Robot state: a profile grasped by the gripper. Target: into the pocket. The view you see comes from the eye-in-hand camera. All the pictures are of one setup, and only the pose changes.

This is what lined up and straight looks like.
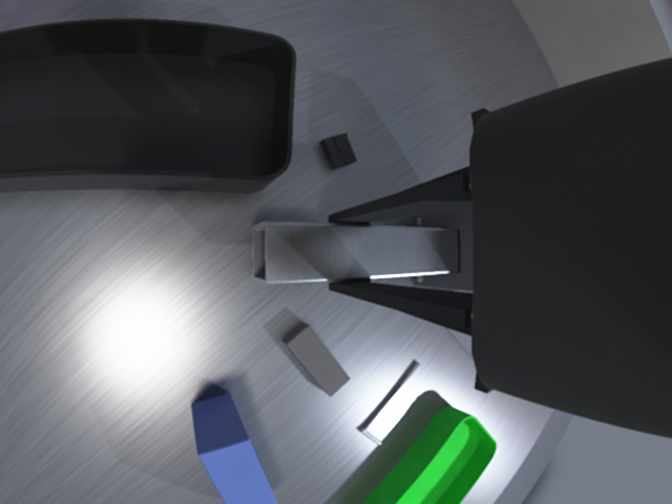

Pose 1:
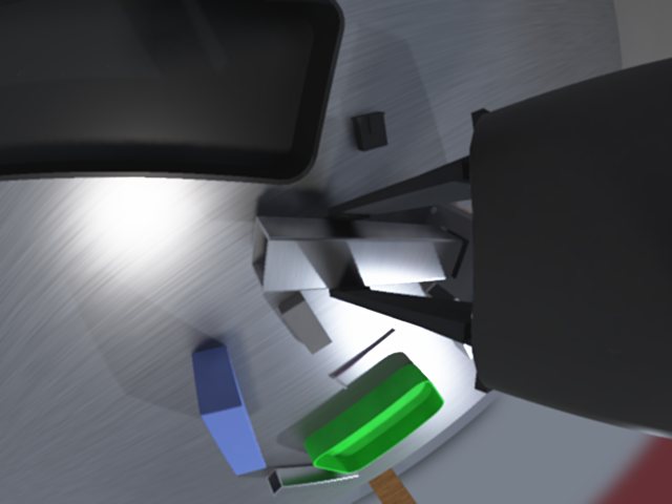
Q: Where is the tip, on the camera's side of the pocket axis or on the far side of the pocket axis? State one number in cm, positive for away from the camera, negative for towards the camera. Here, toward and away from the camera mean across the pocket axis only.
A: 0.00

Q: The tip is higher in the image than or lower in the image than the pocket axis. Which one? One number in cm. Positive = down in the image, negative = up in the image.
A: 0.00

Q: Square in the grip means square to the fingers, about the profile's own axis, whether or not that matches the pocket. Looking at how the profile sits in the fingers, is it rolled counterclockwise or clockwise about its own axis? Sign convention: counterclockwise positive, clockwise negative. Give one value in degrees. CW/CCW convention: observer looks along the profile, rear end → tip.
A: -25

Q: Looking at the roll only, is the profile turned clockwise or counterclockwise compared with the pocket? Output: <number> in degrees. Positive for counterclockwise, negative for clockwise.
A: 0

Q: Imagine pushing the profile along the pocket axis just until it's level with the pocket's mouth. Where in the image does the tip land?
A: [448, 251]

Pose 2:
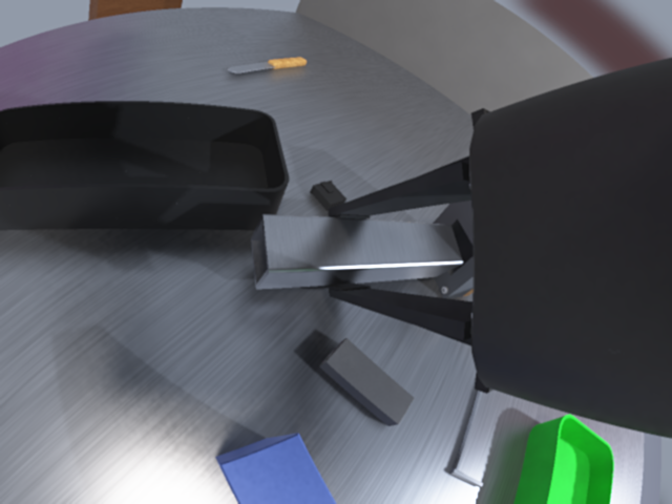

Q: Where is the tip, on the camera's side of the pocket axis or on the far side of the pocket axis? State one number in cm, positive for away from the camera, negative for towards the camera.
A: 0.29

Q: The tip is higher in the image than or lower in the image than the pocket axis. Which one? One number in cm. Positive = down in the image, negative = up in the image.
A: 0.26

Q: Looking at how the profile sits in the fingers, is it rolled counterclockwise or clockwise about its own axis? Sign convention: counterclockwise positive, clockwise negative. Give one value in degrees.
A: 22

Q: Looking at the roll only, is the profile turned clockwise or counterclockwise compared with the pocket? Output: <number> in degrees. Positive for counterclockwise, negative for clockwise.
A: -13

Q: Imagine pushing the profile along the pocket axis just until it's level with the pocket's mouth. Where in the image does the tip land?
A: [451, 251]

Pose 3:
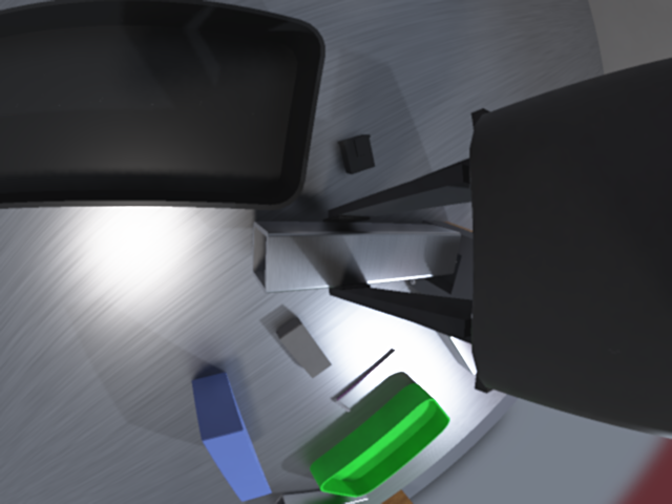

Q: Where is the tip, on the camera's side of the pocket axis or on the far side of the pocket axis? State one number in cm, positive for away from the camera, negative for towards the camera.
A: -0.50

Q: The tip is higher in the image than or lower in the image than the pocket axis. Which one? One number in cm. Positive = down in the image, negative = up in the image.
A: -1.42

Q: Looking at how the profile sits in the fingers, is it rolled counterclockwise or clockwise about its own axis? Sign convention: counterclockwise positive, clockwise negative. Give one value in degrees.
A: -16

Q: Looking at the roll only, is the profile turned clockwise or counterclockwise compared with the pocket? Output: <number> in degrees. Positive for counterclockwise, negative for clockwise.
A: 3

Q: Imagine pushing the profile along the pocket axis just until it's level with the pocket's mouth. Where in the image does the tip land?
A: [446, 248]

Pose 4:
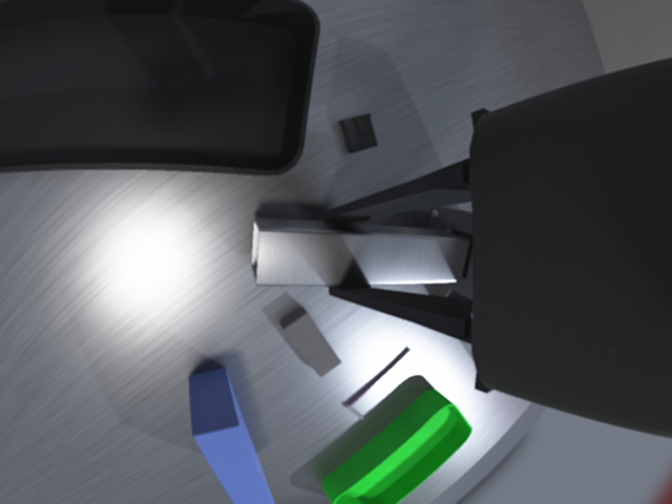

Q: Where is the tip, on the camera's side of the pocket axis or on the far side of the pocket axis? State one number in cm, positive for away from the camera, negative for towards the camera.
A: 0.06

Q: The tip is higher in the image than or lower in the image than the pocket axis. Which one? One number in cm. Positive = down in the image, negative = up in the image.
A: 0.24

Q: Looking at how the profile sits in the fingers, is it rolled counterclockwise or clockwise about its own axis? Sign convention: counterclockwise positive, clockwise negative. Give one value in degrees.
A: -16

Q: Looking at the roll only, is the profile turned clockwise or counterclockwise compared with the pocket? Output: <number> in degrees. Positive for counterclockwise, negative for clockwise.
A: -2

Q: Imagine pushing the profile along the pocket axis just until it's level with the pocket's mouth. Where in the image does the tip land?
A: [454, 255]

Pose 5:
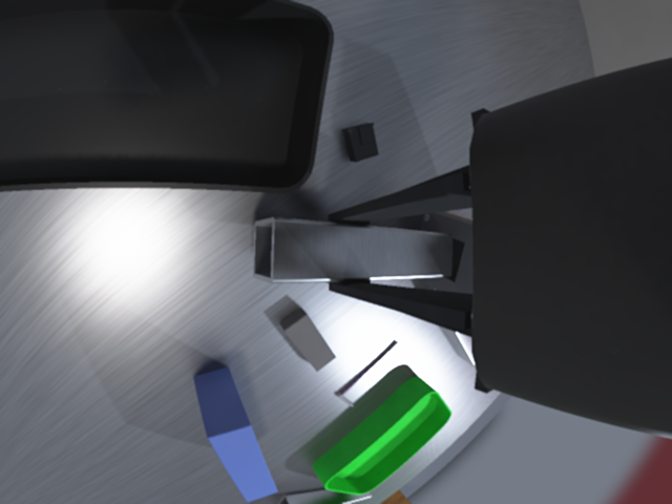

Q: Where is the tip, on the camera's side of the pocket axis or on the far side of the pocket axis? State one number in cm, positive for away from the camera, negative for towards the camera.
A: 0.29

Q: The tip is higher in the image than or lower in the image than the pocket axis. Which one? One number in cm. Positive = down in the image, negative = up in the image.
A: -0.13

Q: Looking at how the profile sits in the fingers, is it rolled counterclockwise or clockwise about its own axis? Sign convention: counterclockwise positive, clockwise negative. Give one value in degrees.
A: -2

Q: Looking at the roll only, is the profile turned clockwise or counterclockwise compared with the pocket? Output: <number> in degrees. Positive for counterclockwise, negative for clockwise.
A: 17

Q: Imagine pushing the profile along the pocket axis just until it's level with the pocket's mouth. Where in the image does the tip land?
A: [441, 254]

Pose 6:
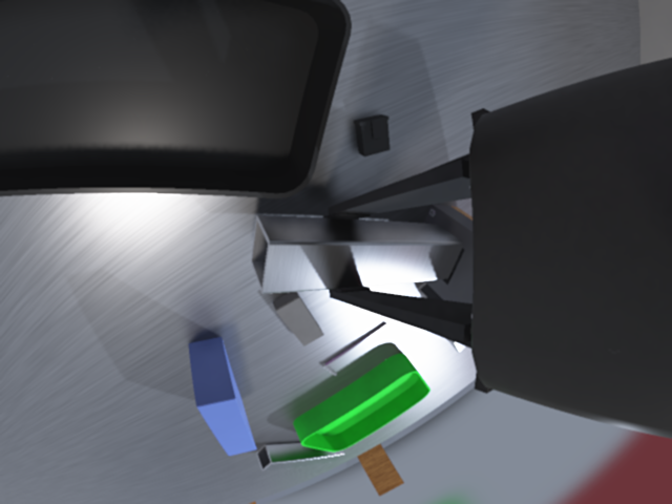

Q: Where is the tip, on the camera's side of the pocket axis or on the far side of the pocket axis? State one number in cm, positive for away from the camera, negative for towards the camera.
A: -0.39

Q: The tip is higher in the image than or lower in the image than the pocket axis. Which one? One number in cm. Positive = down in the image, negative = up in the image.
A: -0.40

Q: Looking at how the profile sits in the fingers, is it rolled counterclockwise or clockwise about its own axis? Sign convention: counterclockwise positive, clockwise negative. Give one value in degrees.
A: -31

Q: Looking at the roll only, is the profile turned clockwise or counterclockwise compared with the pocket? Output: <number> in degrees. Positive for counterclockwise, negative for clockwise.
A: 1

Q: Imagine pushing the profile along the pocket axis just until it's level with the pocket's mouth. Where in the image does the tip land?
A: [446, 251]

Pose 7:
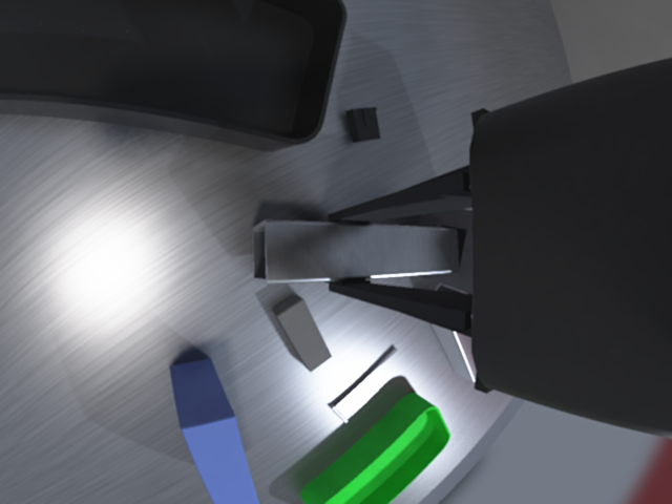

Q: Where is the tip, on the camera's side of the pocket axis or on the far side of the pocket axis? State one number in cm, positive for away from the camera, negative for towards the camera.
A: 0.08

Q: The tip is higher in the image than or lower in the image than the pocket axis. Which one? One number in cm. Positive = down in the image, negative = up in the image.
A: 0.37

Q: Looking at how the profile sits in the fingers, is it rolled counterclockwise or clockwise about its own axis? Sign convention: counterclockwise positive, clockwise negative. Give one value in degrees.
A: 3

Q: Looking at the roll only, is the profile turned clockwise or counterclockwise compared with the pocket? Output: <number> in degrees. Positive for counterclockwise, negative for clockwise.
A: 14

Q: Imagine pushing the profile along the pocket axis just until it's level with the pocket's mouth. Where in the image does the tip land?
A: [444, 251]
